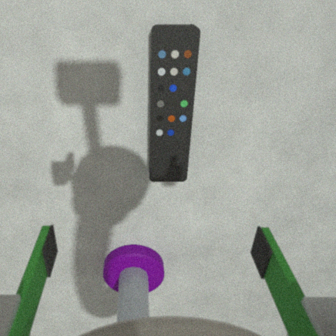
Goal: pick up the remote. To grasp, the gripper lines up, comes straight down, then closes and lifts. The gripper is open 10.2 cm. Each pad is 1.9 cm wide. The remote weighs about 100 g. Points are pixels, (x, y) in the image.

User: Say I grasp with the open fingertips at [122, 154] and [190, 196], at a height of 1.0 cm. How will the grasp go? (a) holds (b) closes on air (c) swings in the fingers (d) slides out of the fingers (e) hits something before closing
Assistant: d
